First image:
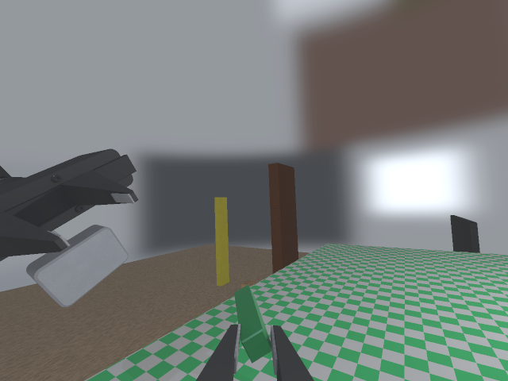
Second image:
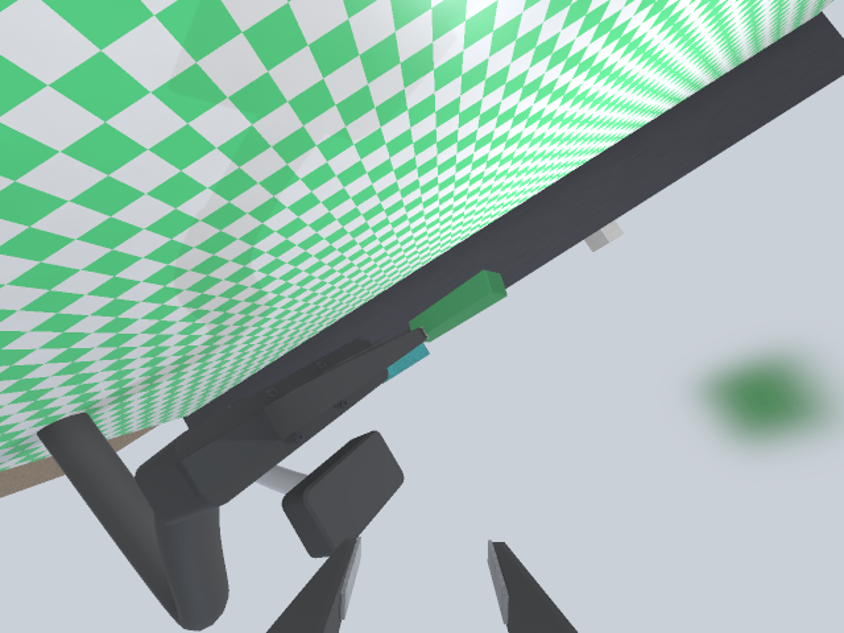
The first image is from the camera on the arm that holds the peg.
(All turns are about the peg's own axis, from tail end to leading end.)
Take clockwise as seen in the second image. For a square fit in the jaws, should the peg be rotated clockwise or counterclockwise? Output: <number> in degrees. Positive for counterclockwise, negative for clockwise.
28
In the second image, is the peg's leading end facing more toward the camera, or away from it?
Toward
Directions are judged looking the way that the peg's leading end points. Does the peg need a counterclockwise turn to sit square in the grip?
No
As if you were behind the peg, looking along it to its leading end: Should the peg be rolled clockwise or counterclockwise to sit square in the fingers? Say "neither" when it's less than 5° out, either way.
Clockwise
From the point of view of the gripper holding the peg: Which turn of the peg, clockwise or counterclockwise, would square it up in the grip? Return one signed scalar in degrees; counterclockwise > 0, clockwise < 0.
-28
